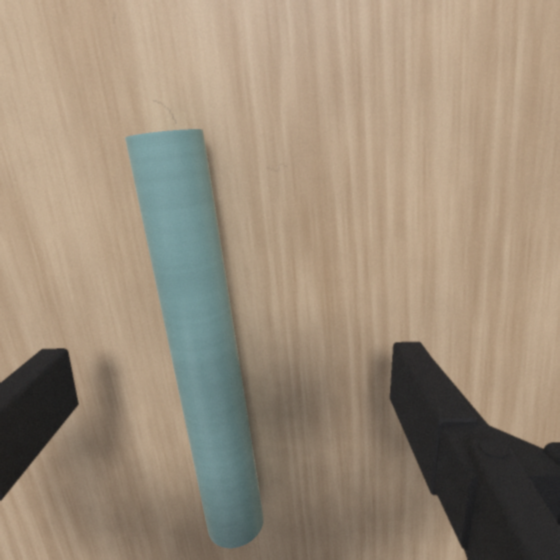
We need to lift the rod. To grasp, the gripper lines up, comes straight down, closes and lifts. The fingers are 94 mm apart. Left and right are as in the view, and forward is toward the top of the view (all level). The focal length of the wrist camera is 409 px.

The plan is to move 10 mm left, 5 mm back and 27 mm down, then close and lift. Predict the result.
It's held firmly, and lifts cleanly.
